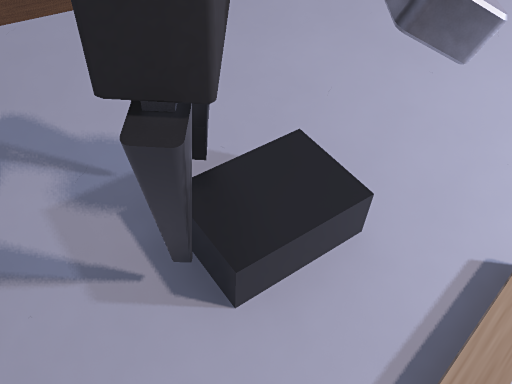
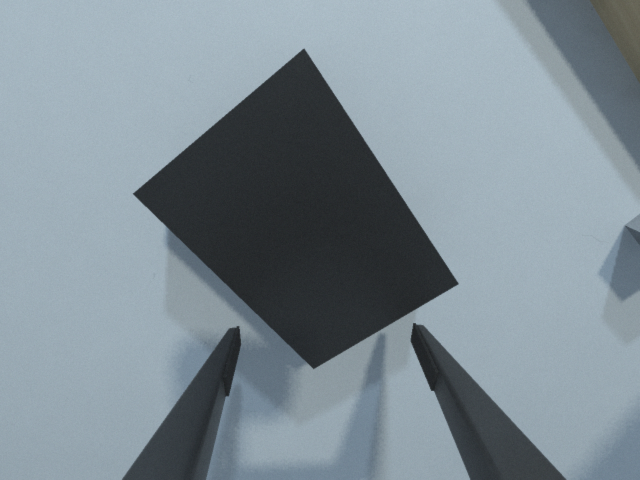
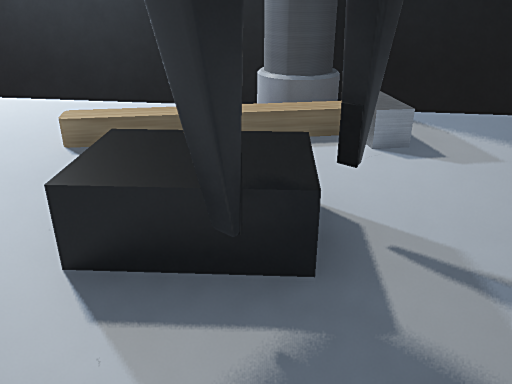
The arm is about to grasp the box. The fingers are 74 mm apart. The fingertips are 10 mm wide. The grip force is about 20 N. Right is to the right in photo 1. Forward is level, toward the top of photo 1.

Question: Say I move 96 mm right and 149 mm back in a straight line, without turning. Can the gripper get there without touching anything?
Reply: No
